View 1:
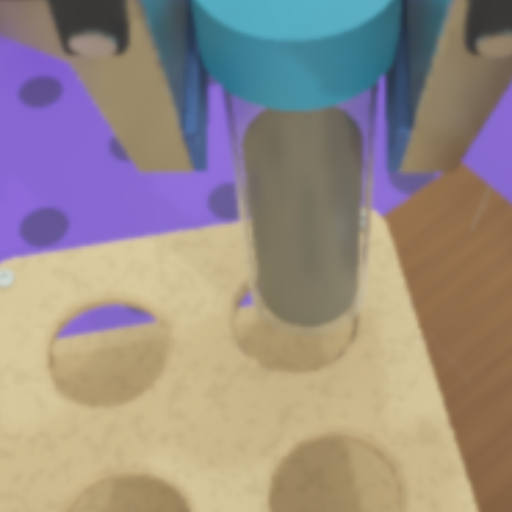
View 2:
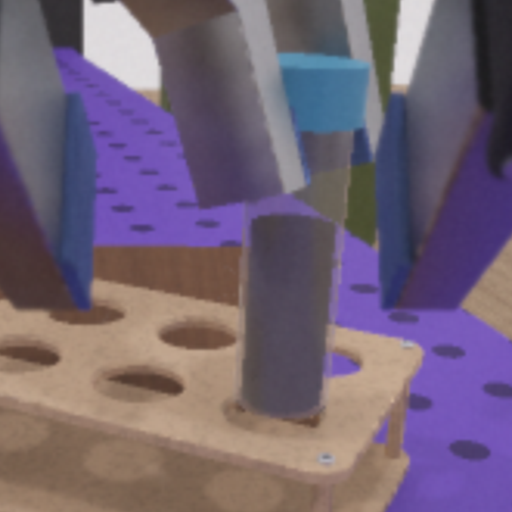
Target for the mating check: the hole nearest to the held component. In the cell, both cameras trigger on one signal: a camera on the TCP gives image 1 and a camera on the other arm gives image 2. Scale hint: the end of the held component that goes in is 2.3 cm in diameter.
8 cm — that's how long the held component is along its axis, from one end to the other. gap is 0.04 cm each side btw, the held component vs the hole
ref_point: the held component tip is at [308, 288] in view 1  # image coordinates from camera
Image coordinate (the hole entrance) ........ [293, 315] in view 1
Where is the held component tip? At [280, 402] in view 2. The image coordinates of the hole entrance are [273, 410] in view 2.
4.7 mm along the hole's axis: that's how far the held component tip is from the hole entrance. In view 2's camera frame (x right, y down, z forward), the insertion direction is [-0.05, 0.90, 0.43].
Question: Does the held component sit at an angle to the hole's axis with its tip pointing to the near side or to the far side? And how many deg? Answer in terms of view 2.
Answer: near side, 2°
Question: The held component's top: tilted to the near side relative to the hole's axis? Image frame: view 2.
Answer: no
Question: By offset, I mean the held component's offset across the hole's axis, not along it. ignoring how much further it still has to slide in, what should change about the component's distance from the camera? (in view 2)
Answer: make it farther
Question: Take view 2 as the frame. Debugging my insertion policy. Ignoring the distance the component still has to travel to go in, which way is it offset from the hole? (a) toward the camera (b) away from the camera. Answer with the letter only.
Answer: a
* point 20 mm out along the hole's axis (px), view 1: [293, 259]
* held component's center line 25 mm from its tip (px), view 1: [305, 214]
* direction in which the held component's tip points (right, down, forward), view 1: [0.03, 0.56, 0.83]
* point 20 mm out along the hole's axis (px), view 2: [278, 336]
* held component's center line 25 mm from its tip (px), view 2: [287, 304]
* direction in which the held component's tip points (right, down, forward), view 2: [-0.05, 0.92, 0.40]
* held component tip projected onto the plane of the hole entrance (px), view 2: [279, 419]
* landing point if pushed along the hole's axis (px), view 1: [308, 300]
